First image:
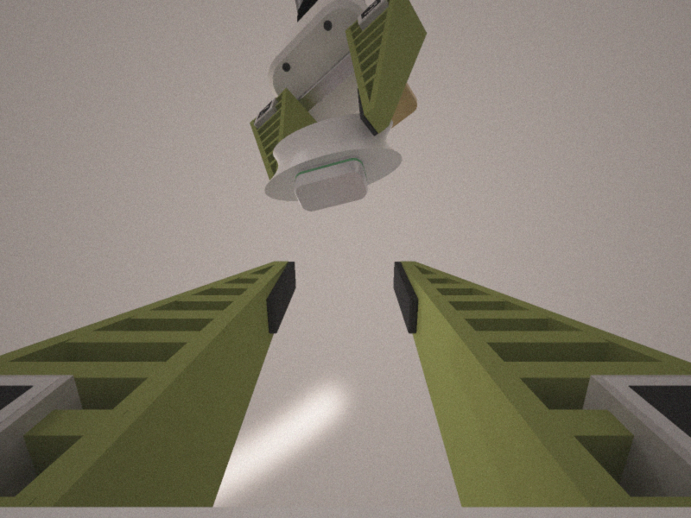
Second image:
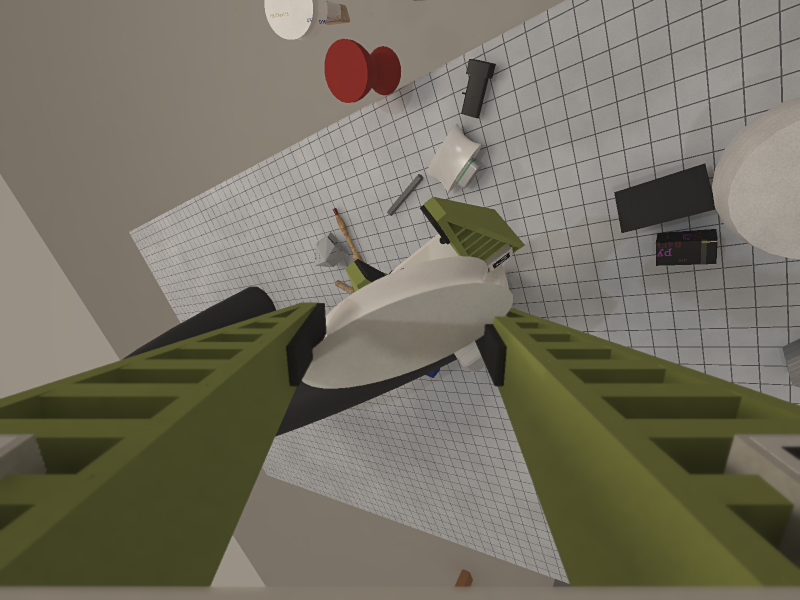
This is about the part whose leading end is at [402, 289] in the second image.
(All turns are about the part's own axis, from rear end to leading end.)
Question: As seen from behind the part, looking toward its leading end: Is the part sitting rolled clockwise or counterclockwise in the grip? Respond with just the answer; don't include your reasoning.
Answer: counterclockwise
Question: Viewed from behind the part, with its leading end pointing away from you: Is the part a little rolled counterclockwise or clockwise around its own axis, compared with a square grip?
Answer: counterclockwise
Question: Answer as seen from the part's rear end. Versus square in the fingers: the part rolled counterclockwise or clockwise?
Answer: counterclockwise
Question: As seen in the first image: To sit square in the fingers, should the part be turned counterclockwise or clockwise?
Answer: counterclockwise
